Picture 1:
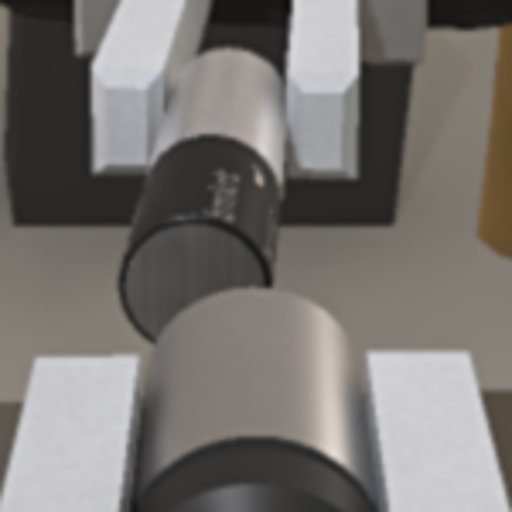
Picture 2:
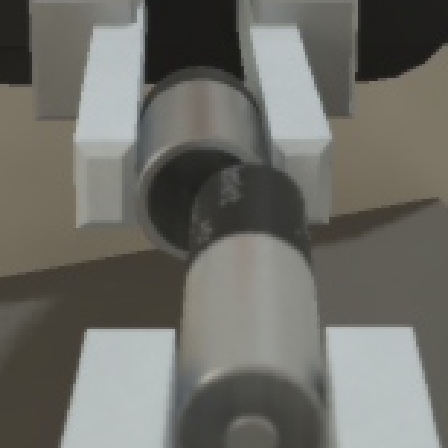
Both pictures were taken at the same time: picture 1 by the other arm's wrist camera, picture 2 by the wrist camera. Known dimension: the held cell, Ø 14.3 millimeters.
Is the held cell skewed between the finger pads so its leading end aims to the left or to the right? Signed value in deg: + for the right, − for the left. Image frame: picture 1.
0

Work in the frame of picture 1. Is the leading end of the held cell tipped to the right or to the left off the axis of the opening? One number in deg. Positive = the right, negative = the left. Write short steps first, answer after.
Leading end at [195, 289]
50 mm back along its center line: [229, 104]
If it were straight, that would be at [207, 104]
The difference has a component of 22.2 px to the right
At about 8.35 px/mm, that's 22.2 / 8.35 = 2.7 mm
Its back end leans asin(2.7 / 50) = 3° that way, so its leading end points to the left
Answer: -3

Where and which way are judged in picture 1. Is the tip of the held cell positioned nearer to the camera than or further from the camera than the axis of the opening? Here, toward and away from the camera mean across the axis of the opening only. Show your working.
Picture 1: leading end at [195, 289], opening at [253, 384]
Picture 2: leading end at [249, 214], opening at [204, 201]
Let g be the gap along the axis, d the offset away from picture 1's camera, and s the offset to the right in picture 1
s ≈ -5.4 mm
In picture 1 it looks 8.6 mm out along the axis: 0.49 g - 0.87 d - 0.03 s = 8.6
In picture 2 it looks 2.0 mm out along the axis: 0.39 g + 0.92 d - 0.02 s = 2.0
Solving: g = 11.9 mm, d = -3.0 mm
Answer: nearer

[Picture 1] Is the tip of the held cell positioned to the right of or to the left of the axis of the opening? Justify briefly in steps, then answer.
Leading end at [195, 289], opening at [253, 384]
Gap along the axis ≈ 11.9 mm
Pushed straight in, it lands at [191, 351]
Its miss has a component of 63.1 px to the left
Scale that way ≈ 11.74 px/mm
Offset = 63.1 / 11.74 = 5.4 mm
Answer: left
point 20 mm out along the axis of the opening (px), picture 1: [252, 282]
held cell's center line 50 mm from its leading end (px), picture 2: [250, 435]
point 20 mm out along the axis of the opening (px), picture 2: [209, 267]
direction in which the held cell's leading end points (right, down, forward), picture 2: [-0.04, -0.31, 0.95]
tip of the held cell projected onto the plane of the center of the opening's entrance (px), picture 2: [244, 178]

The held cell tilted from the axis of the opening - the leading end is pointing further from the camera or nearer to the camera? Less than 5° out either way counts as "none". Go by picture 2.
none
